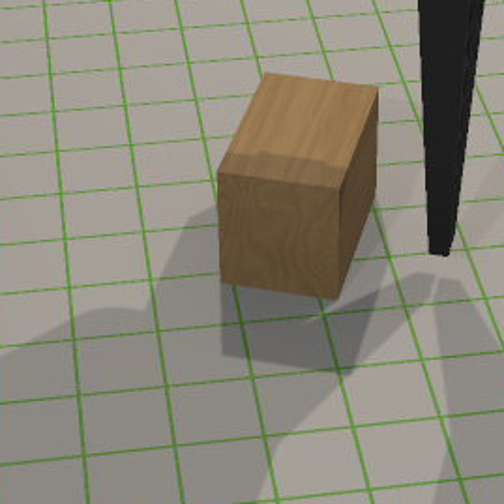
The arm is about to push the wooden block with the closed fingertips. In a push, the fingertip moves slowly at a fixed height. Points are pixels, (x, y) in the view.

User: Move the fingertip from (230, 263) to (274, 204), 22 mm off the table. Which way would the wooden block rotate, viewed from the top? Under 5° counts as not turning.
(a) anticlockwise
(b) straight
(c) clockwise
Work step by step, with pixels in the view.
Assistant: In the view, it goes mostly up.
The center of mass is at (300, 183). Projected to the push's height, it's at (300, 164).
The push's line passes through the center of mass.
Pushing up, through the center of mass, slides it with almost no turn.
Answer: b
